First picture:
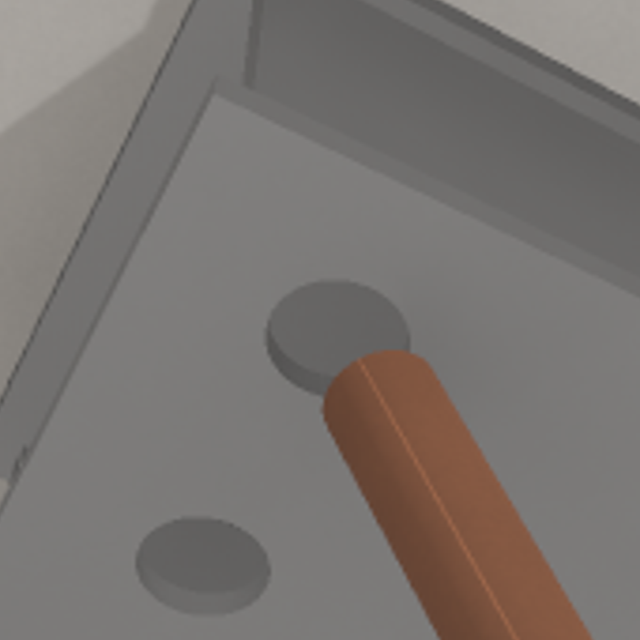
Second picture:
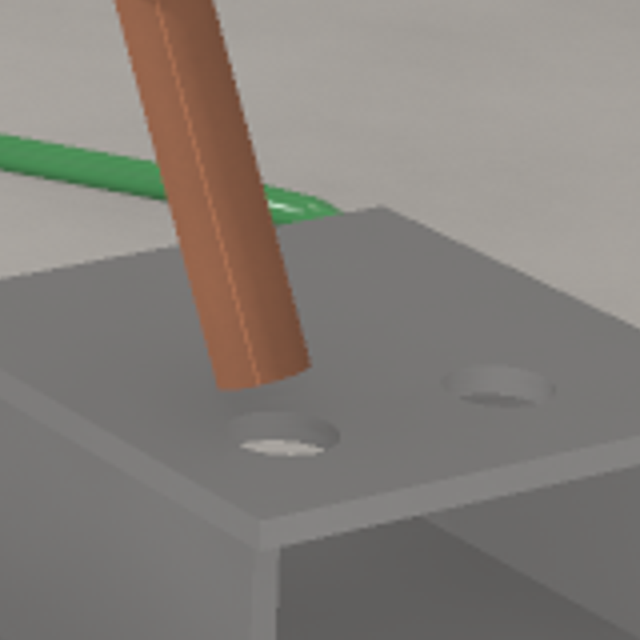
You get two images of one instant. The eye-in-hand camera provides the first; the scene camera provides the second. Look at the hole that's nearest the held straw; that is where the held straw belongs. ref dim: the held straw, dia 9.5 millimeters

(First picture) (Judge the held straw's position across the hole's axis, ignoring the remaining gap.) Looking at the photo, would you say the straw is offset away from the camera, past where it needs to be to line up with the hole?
Yes
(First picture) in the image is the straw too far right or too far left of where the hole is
too far right
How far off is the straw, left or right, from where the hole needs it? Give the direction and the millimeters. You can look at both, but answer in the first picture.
3.5 mm right
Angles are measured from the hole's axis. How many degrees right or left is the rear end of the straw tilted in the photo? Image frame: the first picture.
20.4° right.
